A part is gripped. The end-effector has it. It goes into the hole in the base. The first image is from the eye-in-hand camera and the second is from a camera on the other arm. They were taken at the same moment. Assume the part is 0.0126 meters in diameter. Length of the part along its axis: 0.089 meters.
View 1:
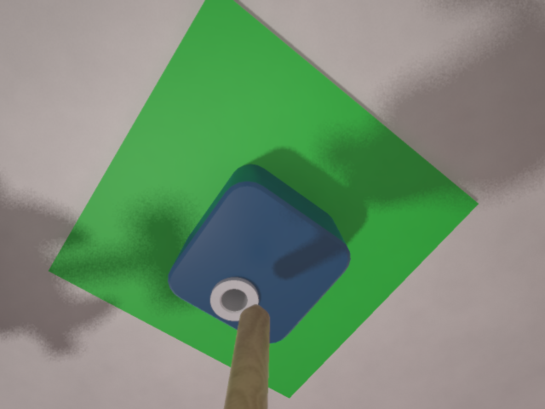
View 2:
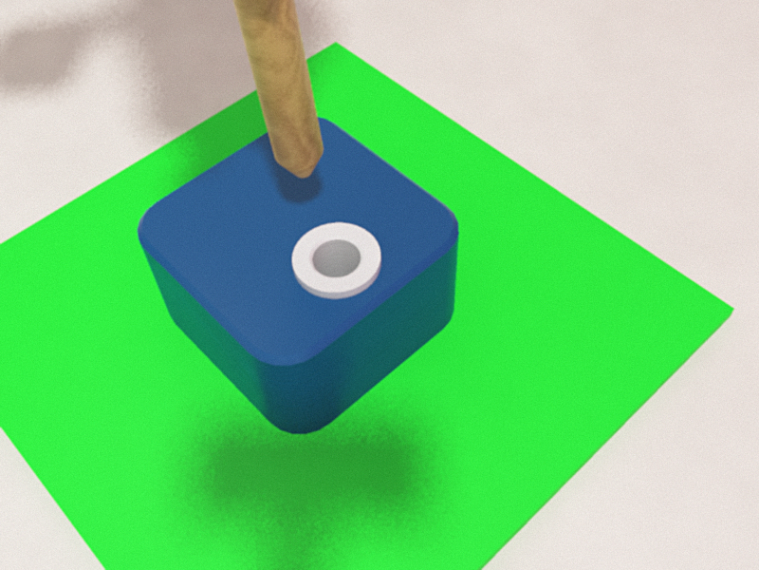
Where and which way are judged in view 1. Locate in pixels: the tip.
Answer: (255, 308)

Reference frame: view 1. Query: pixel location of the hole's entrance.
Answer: (234, 301)

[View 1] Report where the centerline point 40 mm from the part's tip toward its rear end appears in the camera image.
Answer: (248, 383)

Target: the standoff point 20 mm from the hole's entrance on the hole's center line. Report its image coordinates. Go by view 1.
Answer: (230, 328)

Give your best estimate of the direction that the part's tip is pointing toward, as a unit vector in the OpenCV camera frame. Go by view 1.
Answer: [0.00, -0.28, 0.96]

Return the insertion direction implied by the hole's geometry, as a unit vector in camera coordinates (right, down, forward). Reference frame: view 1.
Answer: [-0.03, -0.33, 0.94]

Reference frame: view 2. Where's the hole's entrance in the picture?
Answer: (336, 256)

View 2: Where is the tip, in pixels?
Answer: (303, 171)

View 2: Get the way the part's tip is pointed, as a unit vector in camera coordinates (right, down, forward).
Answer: [0.09, 0.58, 0.81]

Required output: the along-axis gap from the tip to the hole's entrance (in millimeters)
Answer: 19 mm

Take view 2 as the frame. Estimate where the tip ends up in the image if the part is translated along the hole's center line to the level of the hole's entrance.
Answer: (311, 220)

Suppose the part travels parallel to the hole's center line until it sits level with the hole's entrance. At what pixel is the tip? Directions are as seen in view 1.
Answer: (257, 283)

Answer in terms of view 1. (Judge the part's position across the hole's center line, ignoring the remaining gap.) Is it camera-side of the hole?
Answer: Yes.

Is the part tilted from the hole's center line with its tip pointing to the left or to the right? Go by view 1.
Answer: Right

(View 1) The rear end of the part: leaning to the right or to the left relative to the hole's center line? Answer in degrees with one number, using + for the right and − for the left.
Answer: -2

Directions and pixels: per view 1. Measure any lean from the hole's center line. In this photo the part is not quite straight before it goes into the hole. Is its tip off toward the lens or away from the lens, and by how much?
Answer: Away from the lens, 2°

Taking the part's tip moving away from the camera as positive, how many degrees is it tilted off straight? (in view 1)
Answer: 2°

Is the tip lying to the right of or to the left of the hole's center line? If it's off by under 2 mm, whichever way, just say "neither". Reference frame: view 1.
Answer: Right

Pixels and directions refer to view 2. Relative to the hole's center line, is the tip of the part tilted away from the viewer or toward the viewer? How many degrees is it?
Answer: Away, 1°
